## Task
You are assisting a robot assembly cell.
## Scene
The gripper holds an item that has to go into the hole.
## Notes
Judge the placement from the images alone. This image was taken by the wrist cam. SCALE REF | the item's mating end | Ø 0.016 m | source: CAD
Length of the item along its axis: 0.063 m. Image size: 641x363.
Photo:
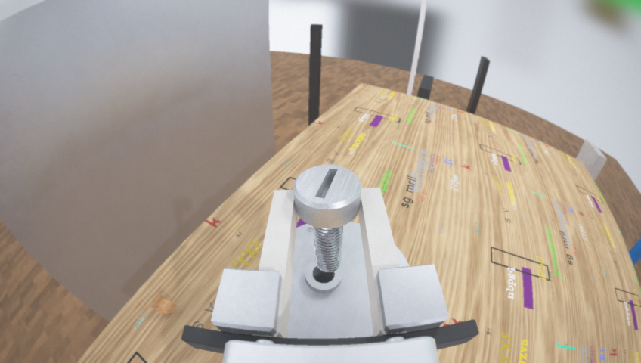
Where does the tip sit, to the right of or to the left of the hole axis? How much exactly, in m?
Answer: Right, 0.003 m
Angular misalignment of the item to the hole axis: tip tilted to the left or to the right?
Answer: Right
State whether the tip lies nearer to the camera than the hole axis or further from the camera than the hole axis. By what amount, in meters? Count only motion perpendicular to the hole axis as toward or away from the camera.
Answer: Nearer, 0.014 m
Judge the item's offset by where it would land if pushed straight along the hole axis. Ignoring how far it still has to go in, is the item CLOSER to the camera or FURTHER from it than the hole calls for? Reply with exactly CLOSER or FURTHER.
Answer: CLOSER
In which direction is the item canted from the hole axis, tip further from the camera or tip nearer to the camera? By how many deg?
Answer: Nearer, 1°
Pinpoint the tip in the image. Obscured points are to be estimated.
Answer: (328, 262)
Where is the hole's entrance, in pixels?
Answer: (323, 273)
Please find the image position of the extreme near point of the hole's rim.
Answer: (322, 283)
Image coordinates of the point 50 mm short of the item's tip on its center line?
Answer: (327, 203)
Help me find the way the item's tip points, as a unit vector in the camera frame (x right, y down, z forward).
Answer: [0.04, 0.78, 0.62]
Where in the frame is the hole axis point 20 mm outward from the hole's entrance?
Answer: (324, 260)
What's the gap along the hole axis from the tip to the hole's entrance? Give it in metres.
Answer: 0.040 m
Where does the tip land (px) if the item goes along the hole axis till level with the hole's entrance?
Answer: (325, 289)
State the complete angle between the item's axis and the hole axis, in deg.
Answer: 4°
